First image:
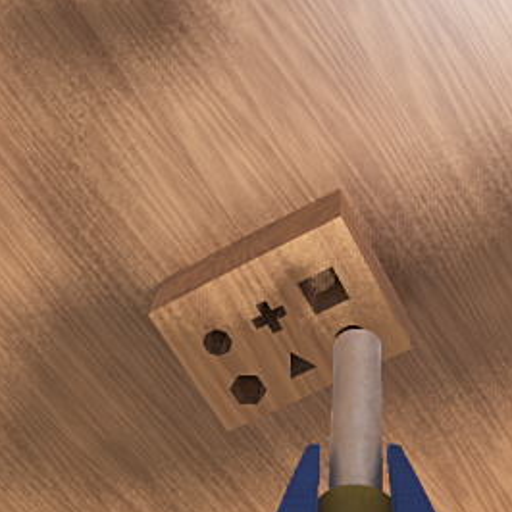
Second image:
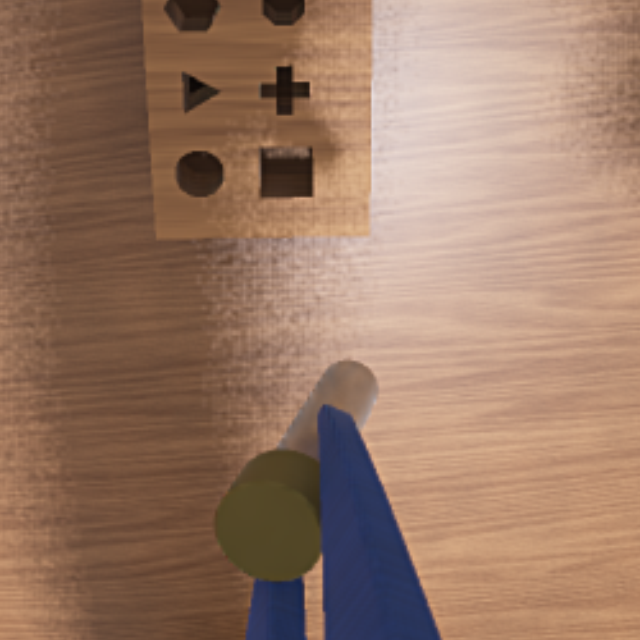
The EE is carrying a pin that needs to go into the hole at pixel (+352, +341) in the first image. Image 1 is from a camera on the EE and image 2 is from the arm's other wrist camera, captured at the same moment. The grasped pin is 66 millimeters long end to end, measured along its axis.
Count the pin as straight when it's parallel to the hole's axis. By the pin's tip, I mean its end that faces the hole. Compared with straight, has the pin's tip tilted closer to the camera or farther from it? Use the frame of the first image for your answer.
Closer to the camera.

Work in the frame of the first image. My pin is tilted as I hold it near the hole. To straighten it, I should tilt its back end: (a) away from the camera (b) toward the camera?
b

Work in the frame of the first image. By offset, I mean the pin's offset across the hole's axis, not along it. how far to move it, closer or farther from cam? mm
farther, 41 mm

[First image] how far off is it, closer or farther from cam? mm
closer, 41 mm

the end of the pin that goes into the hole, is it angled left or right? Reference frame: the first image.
right

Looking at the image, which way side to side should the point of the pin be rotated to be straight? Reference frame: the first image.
Left

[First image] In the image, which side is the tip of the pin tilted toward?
Right
